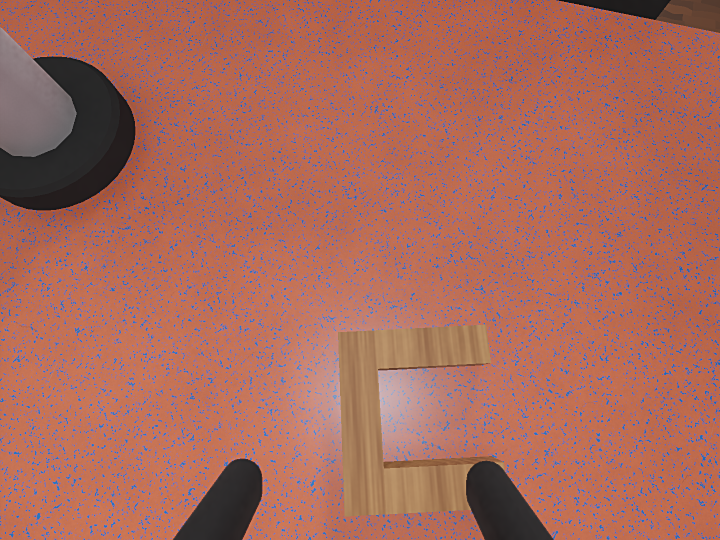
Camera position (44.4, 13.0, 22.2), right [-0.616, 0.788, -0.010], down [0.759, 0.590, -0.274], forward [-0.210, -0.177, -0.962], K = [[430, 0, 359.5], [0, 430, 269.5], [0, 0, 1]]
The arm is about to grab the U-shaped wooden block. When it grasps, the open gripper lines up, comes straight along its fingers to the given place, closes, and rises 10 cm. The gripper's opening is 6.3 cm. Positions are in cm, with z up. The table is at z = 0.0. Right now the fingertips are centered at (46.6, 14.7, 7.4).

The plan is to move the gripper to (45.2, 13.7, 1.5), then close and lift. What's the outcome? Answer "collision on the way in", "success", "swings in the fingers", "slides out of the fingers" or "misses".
success
